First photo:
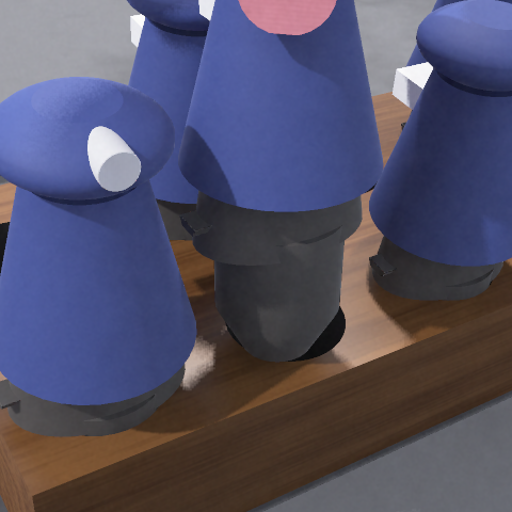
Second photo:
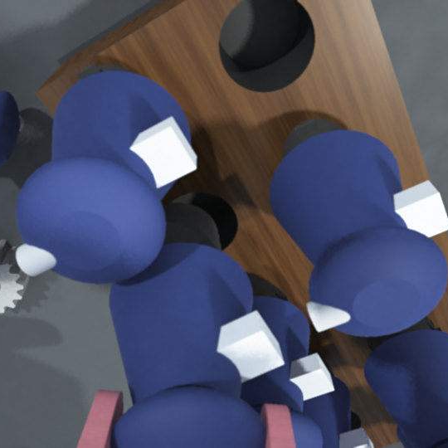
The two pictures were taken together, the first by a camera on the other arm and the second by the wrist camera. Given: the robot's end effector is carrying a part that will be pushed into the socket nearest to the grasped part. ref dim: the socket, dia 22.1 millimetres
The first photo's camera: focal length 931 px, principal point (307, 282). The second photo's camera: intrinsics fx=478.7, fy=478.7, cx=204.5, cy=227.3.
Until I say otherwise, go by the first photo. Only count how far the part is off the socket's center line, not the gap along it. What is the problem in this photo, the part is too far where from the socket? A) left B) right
A

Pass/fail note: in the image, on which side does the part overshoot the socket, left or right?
Left

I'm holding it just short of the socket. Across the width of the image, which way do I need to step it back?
To the right.

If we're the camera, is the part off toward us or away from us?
toward us

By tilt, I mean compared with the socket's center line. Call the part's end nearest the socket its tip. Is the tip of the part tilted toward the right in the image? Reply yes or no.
yes

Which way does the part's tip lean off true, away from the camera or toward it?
Toward
